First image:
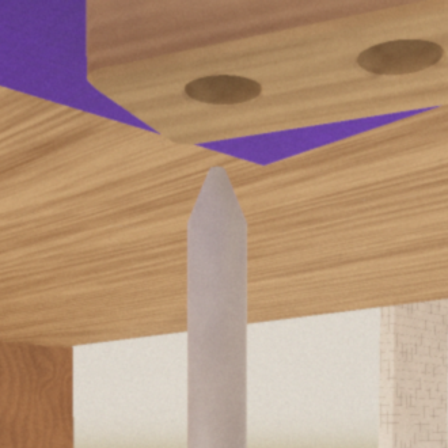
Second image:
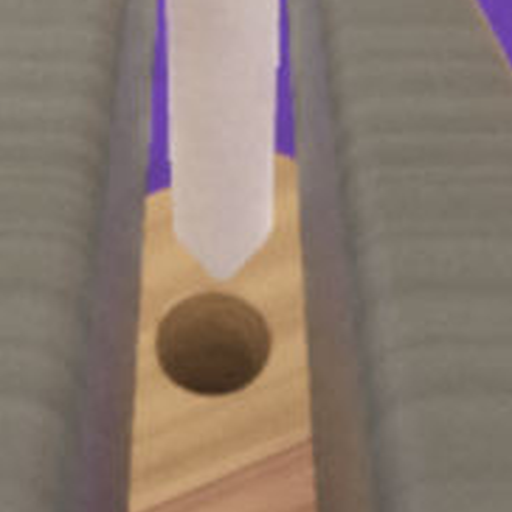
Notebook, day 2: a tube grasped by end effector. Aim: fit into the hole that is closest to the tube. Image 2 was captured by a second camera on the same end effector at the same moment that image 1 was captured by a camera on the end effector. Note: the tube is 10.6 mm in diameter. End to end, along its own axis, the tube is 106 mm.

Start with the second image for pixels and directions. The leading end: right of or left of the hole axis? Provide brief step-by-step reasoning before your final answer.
Leading end at (222, 270), hole at (213, 339)
Gap along the axis ≈ 12.6 mm
Pushed straight in, it lands at (222, 333)
Its miss has a component of 9.1 px right
Scale that way ≈ 8.74 px/mm
Offset = 9.1 / 8.74 = 1.0 mm
Final answer: Right

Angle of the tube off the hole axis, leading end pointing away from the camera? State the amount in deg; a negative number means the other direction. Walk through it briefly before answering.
Leading end at (222, 270)
30 mm back along its center line: (222, 96)
If it were straight, that would be at (222, 96)
The difference has a component of 0.0 px towards the camera
At about 8.0 px/mm, that's 0.0 / 8.0 = 0.0 mm
Its rear end leans asin(0.0 / 30) = 0° that way
Final answer: 0

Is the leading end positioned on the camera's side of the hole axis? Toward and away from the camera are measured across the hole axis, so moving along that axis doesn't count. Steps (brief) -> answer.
The second image: leading end at (222, 270), hole at (213, 339)
The first image: leading end at (217, 169), hole at (223, 92)
Let g be the gap along the axis, d the offset away from the second image's camera, and s the offset to the right in the second image
s ≈ 1.0 mm
In the second image it looks 7.3 mm out along the axis: 0.52 g + 0.85 d = 7.3
In the first image it looks 12.0 mm out along the axis: 0.93 g + 0.37 d = 12.0
Solving: g = 12.5 mm, d = 0.9 mm
Final answer: No
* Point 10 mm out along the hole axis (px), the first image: (223, 152)
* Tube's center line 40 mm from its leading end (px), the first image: (217, 399)
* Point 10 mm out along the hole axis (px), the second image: (212, 290)
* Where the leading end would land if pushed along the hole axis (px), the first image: (217, 94)
